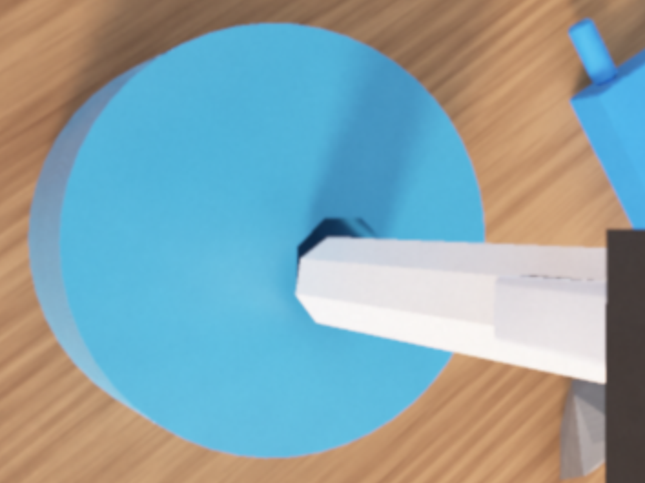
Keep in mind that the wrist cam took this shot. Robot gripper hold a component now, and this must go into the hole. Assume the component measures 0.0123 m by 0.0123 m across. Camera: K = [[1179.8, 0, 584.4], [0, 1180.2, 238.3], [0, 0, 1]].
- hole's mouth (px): (343, 265)
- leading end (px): (339, 281)
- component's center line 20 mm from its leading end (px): (394, 288)
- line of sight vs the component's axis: 21 degrees
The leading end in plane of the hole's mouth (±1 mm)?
no
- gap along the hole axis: 0.43 cm
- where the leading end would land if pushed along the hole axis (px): (328, 280)
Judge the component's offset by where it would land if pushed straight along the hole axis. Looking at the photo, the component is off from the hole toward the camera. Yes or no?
Yes
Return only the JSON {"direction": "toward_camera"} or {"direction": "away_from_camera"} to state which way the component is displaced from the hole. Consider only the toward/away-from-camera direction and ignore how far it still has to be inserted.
{"direction": "toward_camera"}
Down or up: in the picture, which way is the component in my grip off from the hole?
down
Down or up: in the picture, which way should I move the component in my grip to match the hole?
up
